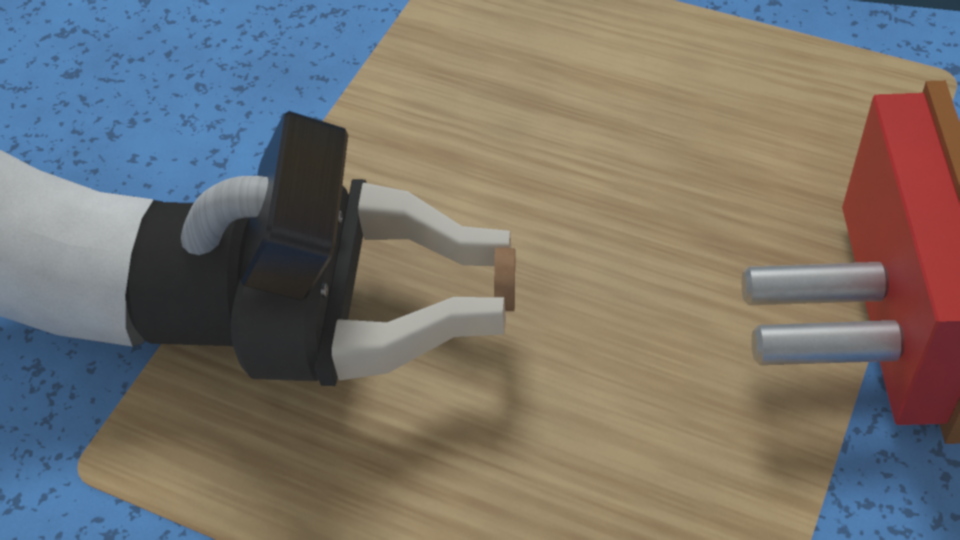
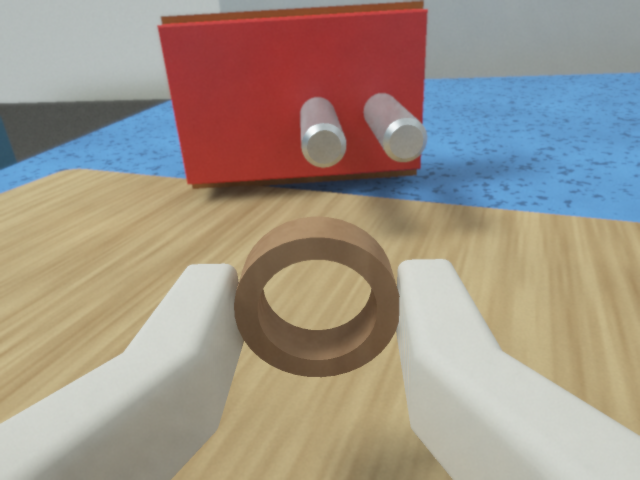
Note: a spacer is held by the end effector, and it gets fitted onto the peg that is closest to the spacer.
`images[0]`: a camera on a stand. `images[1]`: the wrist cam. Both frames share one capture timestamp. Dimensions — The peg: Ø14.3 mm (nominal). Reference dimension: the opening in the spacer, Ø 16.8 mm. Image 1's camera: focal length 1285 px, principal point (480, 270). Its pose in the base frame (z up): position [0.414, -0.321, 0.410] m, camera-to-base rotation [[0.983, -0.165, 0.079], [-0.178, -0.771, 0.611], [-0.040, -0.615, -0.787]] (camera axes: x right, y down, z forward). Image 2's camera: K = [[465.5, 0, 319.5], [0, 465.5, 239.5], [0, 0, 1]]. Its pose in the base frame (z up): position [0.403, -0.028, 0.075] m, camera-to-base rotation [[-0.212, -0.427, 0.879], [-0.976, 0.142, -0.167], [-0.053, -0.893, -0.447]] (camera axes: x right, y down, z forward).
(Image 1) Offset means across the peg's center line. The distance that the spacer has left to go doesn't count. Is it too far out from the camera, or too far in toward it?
Too far out from the camera, 2.5 mm.
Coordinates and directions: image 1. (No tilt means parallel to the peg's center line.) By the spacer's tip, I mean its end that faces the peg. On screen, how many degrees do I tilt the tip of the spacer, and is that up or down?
3°, up
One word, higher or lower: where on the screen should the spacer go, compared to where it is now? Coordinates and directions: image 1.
lower
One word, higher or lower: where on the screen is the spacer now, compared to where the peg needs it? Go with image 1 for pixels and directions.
higher
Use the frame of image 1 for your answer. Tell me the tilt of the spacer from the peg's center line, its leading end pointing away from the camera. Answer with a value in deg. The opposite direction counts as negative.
0
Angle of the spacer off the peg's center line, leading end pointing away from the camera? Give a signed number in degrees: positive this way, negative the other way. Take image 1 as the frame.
0
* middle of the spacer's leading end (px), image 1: (515, 279)
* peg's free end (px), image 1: (743, 286)
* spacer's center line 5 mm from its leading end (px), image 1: (501, 279)
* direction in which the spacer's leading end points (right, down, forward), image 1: [1.00, 0.01, -0.03]
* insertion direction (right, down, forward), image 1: [1.00, -0.03, -0.02]
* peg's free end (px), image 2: (324, 147)
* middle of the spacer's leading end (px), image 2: (317, 285)
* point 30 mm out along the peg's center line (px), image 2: (330, 178)
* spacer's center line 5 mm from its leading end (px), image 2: (317, 303)
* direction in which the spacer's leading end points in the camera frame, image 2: [-0.01, -0.43, 0.90]
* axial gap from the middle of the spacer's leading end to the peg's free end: 82.9 mm
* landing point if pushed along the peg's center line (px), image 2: (306, 144)
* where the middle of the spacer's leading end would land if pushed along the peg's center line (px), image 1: (742, 272)
